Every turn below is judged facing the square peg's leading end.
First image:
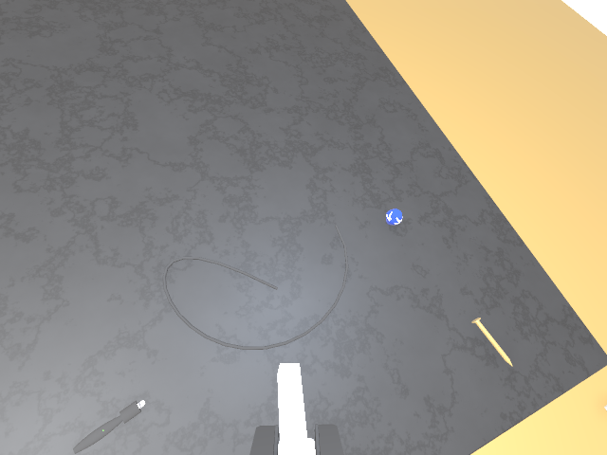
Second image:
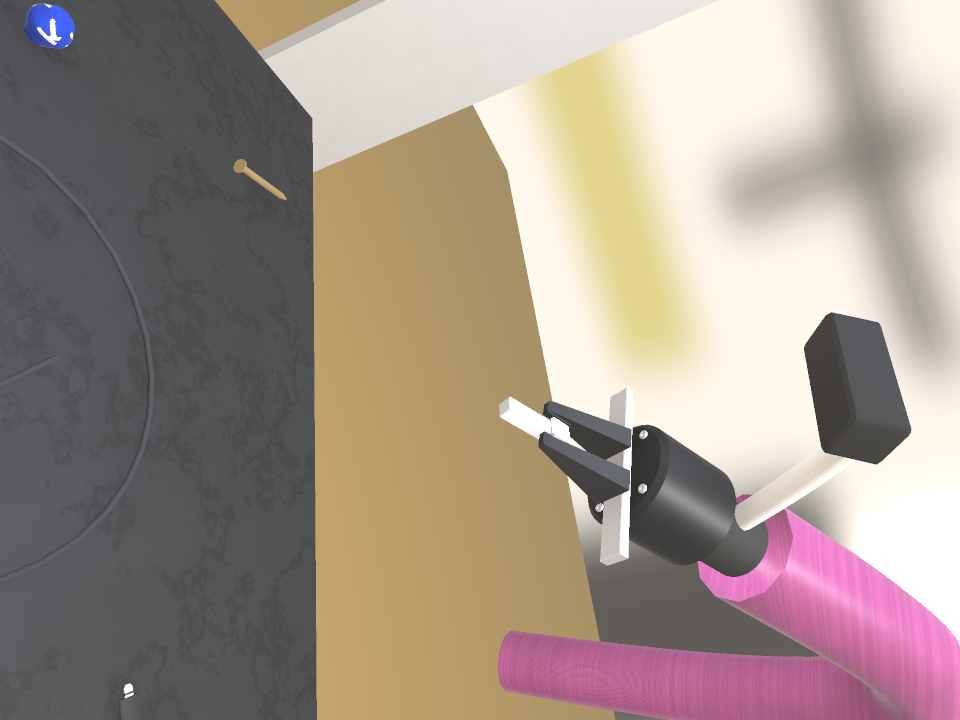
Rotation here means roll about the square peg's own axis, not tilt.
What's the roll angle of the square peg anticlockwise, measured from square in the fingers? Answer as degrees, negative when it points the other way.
10
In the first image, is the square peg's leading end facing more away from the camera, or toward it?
away
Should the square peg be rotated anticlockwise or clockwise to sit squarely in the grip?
clockwise
